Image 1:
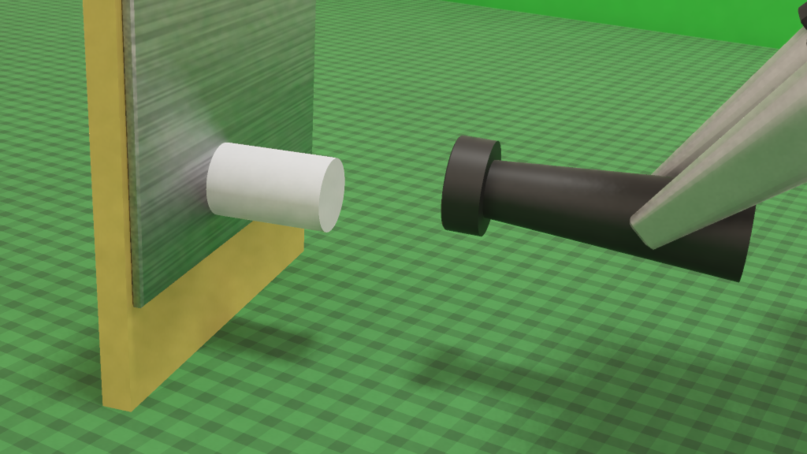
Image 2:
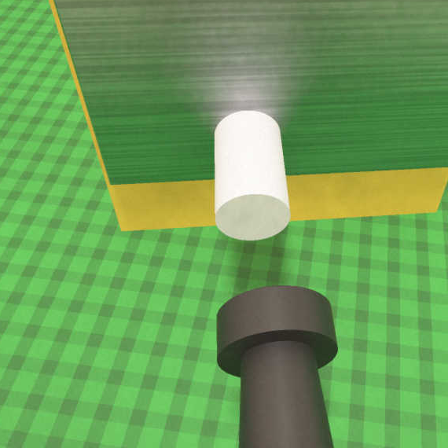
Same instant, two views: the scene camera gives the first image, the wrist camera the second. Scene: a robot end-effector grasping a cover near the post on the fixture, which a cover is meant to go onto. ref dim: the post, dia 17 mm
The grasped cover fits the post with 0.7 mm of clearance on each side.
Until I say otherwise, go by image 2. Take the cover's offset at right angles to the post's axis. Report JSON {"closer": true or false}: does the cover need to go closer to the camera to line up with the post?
{"closer": false}

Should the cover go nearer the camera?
No

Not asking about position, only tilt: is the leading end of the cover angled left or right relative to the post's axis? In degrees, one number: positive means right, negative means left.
0

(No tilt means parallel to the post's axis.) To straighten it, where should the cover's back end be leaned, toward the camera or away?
It should be leaned toward the camera.

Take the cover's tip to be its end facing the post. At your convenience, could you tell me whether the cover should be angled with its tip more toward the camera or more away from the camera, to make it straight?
Away

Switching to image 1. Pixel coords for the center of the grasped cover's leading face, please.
[453, 182]

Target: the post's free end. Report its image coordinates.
[332, 195]

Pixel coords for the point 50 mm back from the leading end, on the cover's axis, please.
[683, 222]

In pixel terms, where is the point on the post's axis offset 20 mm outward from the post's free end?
[416, 208]

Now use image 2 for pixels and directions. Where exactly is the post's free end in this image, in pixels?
[253, 218]

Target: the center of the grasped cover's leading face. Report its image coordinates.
[274, 313]

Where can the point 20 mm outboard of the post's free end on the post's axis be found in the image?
[258, 296]

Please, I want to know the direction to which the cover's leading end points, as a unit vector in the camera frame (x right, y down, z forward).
[-0.10, -0.75, 0.66]

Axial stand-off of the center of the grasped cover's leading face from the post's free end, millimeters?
27.3 mm

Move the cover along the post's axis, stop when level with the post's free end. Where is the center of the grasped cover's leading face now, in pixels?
[264, 199]

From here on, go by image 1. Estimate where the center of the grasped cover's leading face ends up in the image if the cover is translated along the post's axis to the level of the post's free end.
[336, 165]
